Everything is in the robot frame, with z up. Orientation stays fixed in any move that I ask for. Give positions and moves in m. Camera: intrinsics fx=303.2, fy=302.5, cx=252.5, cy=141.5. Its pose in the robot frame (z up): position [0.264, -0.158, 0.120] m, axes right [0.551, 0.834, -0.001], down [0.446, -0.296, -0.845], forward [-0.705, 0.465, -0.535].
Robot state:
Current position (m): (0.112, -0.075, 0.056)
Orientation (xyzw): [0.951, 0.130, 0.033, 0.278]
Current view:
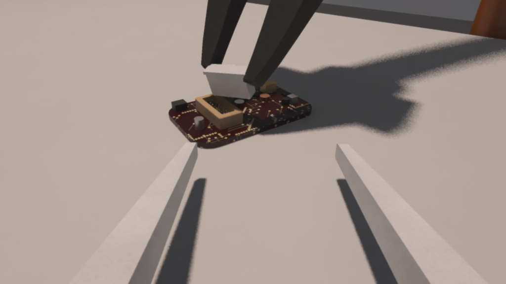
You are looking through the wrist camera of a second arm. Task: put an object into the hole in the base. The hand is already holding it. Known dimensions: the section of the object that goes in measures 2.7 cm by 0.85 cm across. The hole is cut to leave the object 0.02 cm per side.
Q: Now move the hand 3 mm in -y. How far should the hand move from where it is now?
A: (0.000, -0.003, 0.000)
